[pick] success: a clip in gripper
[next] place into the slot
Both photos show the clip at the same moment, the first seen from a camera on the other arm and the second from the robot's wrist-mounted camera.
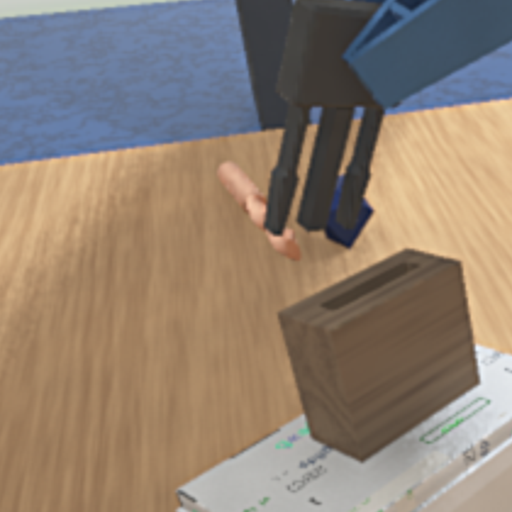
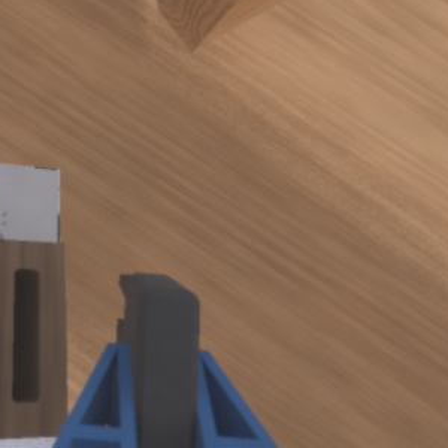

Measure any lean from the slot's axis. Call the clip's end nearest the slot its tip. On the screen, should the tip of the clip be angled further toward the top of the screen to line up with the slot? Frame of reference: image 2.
No
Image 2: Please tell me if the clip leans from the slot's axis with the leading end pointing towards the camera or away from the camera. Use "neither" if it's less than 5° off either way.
away
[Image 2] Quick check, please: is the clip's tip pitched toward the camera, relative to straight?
No
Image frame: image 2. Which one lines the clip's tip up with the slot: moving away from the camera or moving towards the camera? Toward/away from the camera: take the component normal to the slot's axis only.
towards
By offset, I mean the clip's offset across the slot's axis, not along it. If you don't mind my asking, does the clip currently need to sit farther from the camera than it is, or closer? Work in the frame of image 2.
closer
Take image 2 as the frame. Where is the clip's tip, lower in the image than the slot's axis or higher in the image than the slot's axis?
lower
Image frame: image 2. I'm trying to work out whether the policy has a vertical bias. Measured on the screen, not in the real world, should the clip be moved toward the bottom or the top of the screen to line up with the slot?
Top
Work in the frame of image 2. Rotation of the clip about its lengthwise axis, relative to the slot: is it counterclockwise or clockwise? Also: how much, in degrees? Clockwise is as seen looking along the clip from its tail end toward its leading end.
clockwise, 3°
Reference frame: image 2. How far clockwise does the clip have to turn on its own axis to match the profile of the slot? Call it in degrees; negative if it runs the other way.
-3
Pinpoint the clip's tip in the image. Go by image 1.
[310, 227]
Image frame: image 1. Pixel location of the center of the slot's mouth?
[371, 284]
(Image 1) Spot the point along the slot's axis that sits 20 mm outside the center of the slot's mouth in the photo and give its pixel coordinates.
[351, 192]
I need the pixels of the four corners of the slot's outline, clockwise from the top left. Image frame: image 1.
[317, 305], [405, 260], [422, 265], [334, 311]
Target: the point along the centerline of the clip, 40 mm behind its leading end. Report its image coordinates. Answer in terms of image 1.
[354, 44]
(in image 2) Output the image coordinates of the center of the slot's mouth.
[26, 332]
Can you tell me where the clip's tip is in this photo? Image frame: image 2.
[128, 331]
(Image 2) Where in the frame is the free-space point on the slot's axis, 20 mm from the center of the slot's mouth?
[61, 323]
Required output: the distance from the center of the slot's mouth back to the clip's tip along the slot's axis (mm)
9.7 mm
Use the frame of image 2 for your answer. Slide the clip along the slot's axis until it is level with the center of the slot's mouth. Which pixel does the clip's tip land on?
[107, 335]
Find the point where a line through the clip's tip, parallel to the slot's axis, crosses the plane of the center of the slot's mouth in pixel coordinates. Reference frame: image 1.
[320, 269]
